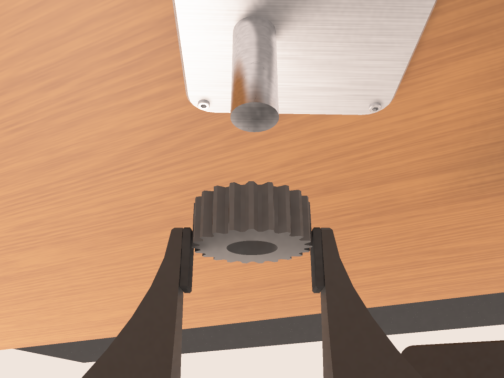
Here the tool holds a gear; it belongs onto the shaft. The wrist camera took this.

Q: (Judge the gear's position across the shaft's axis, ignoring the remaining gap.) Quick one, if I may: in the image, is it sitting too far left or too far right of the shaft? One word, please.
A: left
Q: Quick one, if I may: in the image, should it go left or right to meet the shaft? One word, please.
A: right
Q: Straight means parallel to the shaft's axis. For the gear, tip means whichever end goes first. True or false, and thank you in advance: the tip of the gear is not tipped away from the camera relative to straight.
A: True
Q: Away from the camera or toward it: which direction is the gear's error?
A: Away from the camera.
